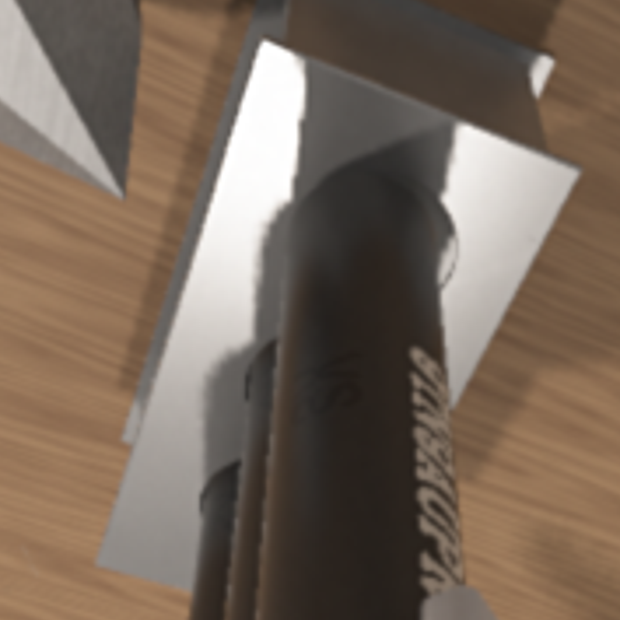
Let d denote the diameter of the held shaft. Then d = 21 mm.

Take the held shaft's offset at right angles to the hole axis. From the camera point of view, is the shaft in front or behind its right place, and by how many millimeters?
In front, 2 mm

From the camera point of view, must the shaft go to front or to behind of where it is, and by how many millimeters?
To behind, 2 mm

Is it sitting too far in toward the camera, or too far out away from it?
Too far in toward the camera

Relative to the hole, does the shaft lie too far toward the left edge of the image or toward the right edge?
It lies too far toward the left edge.

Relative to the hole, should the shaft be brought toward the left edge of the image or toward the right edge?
It should be brought toward the right edge.

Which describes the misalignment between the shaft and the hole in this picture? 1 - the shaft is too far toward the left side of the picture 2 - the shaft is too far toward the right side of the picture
1
